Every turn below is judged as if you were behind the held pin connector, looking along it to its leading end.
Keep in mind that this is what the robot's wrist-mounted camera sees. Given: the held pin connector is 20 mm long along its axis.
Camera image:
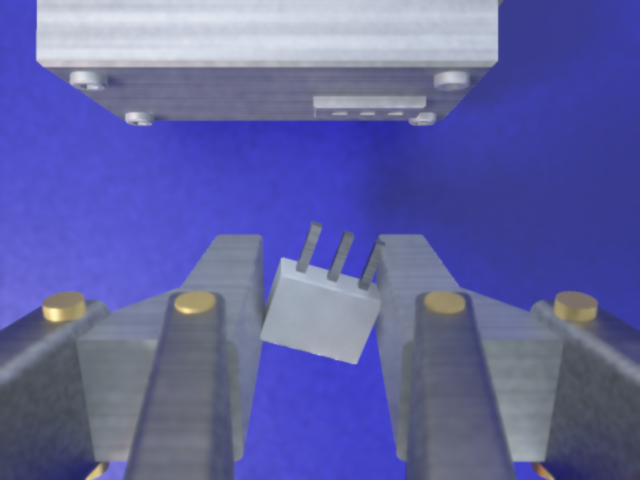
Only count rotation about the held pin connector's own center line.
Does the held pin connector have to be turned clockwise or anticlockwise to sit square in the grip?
anticlockwise
